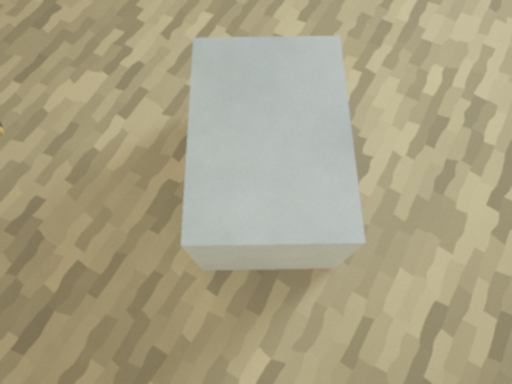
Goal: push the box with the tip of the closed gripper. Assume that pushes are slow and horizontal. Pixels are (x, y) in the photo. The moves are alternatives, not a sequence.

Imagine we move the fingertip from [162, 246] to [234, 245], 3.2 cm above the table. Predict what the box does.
It slides, and turns counterclockwise by about 20° (seen from above).

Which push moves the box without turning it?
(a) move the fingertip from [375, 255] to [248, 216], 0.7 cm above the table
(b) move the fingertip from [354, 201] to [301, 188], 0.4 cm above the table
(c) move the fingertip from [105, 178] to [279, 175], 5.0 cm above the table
(b)

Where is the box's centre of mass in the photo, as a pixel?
[267, 159]

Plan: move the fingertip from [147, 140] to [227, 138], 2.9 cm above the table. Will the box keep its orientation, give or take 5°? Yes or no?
No

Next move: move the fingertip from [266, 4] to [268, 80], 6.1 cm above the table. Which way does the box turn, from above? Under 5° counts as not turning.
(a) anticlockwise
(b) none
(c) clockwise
b

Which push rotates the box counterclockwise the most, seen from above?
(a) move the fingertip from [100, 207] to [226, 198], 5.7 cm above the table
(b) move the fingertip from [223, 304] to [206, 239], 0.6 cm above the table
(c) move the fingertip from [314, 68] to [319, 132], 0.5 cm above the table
(a)
